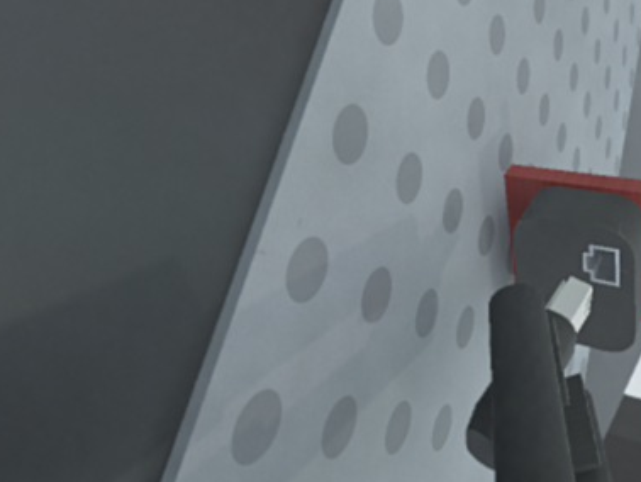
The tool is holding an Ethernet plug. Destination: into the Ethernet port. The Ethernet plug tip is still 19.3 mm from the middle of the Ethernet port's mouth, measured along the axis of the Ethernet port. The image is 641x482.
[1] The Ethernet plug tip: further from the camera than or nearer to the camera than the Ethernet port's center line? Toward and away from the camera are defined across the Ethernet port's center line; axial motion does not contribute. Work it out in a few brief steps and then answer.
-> Leading end at (580, 294), Ethernet port at (604, 265)
Gap along the axis ≈ 19.3 mm
Pushed straight in, it lands at (597, 254)
Its miss has a component of 7.0 px nearer to the camera
Scale that way ≈ 2.45 px/mm
Offset = 7.0 / 2.45 = 2.9 mm
Answer: nearer

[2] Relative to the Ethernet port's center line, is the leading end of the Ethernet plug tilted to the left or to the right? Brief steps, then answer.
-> Leading end at (580, 294)
50 mm back along its center line: (490, 437)
If it were straight, that would be at (520, 434)
The difference has a component of 28.0 px to the left
At about 4.48 px/mm, that's 28.0 / 4.48 = 6.2 mm
Its back end leans asin(6.2 / 50) = 7° that way, so its leading end points to the right
Answer: right

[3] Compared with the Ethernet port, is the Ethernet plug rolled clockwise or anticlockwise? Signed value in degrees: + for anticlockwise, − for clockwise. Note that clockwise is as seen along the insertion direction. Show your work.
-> Across its leading end, its midline runs from (566, 287) to (594, 300)
Matched to the Ethernet port, that would run from (566, 289) to (594, 299)
So it's rolled about 10° clockwise
Answer: -10

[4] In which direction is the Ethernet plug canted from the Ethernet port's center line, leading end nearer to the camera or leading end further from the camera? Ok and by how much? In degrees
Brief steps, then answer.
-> Leading end at (580, 294)
50 mm back along its center line: (490, 437)
If it were straight, that would be at (520, 434)
The difference has a component of 22.9 px further from the camera
At about 2.58 px/mm, that's 22.9 / 2.58 = 8.9 mm
Its back end leans asin(8.9 / 50) = 10° that way, so its leading end points nearer to the camera
Answer: nearer, 10°

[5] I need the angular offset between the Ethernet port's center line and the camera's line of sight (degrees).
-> 40°

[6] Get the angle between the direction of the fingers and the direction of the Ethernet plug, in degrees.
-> 36°
